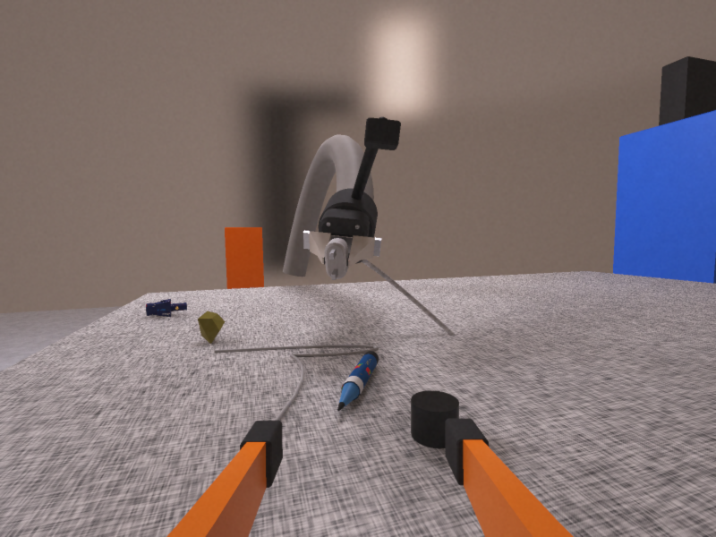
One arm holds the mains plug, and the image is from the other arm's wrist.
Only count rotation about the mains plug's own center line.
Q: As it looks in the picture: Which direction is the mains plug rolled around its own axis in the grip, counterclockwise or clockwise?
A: counterclockwise

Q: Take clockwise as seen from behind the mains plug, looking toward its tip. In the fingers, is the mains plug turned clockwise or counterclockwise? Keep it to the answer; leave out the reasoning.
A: clockwise

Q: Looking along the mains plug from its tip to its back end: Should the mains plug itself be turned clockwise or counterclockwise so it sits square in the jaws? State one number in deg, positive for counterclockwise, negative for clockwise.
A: -9
